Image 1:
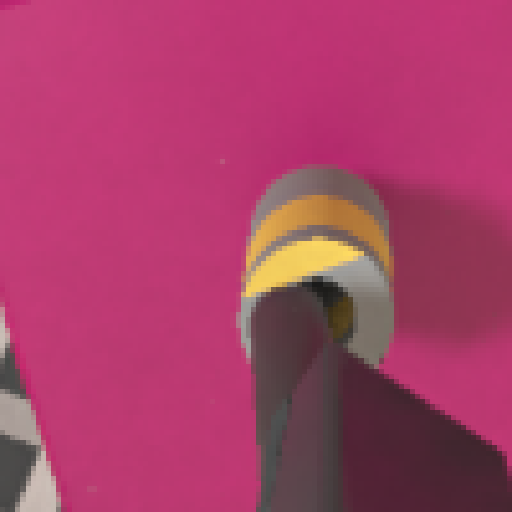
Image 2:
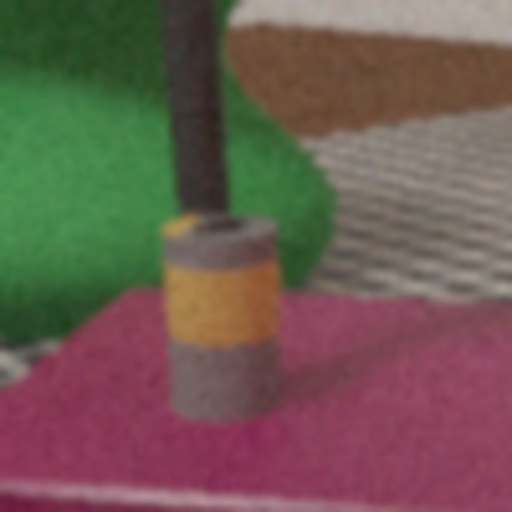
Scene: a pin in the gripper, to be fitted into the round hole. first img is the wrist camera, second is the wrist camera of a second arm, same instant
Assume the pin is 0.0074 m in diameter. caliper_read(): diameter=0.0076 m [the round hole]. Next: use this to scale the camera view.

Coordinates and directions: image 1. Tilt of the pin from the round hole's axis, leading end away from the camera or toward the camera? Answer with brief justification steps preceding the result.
Leading end at (287, 323)
20 mm back along its center line: (296, 385)
If it were straight, that would be at (282, 406)
The difference has a component of 20.9 px toward the camera
At about 12.04 px/mm, that's 20.9 / 12.04 = 1.7 mm
Its back end leans asin(1.7 / 20) = 5° that way, so its leading end points away from the camera
So: away
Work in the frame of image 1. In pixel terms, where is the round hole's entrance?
(316, 318)
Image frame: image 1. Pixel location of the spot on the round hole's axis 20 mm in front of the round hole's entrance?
(313, 400)
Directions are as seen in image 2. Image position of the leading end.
(204, 214)
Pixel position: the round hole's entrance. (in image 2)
(219, 227)
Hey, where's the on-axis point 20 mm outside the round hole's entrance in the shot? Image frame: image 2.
(213, 76)
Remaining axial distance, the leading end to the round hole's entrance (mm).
2.3 mm
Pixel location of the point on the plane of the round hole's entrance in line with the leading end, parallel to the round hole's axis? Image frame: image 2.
(205, 231)
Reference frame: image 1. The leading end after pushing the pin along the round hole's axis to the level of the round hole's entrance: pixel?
(288, 314)
